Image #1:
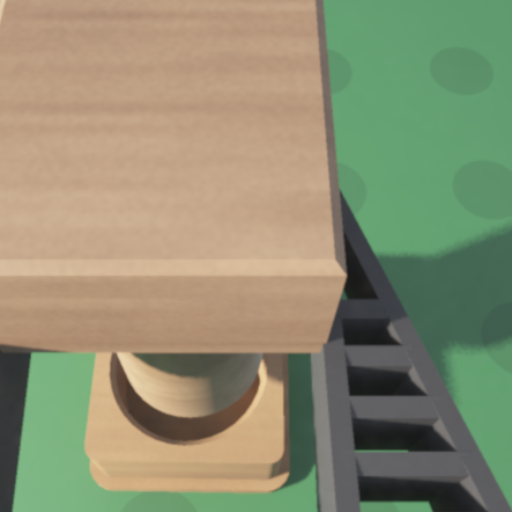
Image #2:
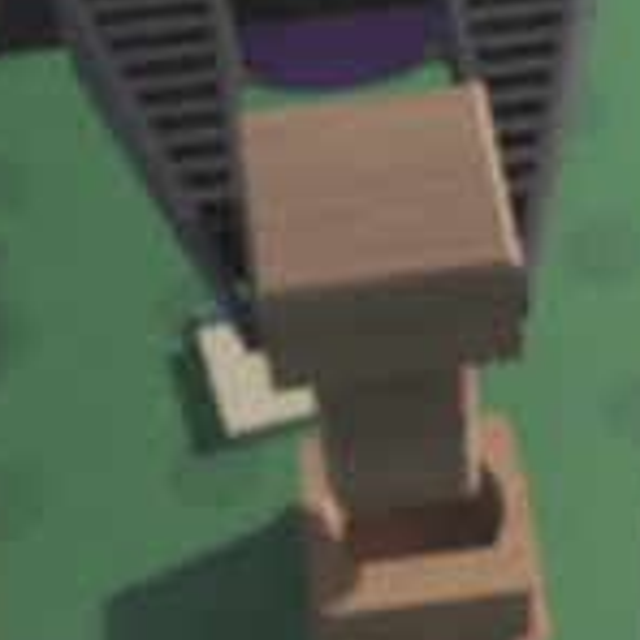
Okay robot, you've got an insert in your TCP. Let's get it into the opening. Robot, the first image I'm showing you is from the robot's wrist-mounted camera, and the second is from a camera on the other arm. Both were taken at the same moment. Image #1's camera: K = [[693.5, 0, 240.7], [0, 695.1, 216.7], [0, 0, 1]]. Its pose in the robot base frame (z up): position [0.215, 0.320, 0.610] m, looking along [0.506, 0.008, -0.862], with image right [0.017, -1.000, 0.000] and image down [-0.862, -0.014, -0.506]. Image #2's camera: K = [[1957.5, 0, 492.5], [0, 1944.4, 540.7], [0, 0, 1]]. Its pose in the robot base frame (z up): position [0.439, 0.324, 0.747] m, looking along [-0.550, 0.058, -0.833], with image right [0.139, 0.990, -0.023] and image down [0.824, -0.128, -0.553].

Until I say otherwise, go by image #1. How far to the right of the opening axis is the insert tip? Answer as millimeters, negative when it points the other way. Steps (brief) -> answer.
Tip at (193, 349), opening at (188, 364)
Gap along the axis ≈ 9.6 mm
Pushed straight in, it lands at (196, 366)
Its miss has a component of 7.1 px to the right
Scale that way ≈ 5.35 px/mm
Offset = 7.1 / 5.35 = 1.3 mm
Final answer: 1.3
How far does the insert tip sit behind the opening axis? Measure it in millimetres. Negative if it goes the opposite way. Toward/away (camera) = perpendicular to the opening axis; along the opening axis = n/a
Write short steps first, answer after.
Image #1: tip at (193, 349), opening at (188, 364)
Image #2: tip at (402, 476), opening at (415, 511)
Let g be the gap along the axis, d the offset away from image #1's camera, and s the offset to the right in image #1
s ≈ 1.3 mm
In image #1 it looks 2.3 mm out along the axis: 0.32 g + 0.95 d - 0.01 s = 2.3
In image #2 it looks 5.8 mm out along the axis: 0.57 g - 0.79 d - 0.22 s = 5.8
Solving: g = 9.6 mm, d = -0.8 mm
Final answer: -0.8
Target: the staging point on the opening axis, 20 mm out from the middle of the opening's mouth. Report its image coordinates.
(180, 324)
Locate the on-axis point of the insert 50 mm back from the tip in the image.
(167, 198)
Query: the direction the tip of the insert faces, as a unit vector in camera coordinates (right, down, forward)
[0.00, 0.51, 0.86]
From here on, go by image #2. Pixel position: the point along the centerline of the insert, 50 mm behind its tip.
(380, 267)
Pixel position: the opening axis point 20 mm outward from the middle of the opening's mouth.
(408, 438)
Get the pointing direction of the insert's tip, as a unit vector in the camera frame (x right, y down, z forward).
[0.02, 0.55, 0.83]
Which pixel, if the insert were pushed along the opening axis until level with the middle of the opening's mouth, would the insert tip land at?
(406, 510)
